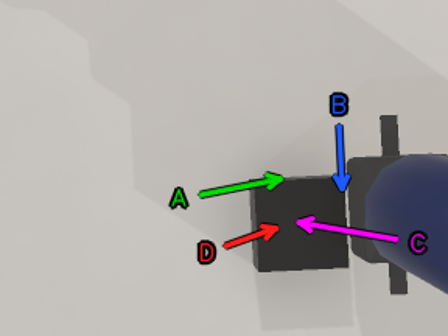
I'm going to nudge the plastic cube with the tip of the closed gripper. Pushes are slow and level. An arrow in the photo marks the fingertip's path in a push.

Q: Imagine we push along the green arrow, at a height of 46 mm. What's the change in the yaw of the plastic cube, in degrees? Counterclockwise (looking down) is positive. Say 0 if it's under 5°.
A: -25
